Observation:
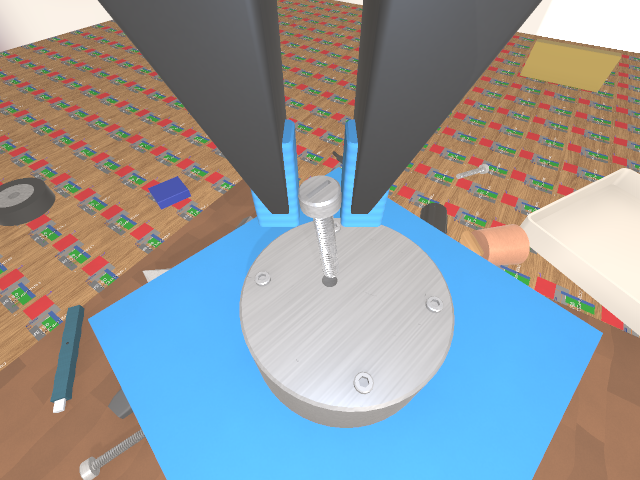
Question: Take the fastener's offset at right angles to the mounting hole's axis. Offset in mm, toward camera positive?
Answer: 4 mm

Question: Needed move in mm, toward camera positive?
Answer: -4 mm

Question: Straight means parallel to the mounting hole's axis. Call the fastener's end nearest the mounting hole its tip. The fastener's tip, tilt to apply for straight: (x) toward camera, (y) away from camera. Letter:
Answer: x

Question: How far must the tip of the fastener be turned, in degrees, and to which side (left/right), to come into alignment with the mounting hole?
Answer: 6 degrees, left

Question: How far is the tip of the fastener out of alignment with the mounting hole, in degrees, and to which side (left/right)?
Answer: 6 degrees, right

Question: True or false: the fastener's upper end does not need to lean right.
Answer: false
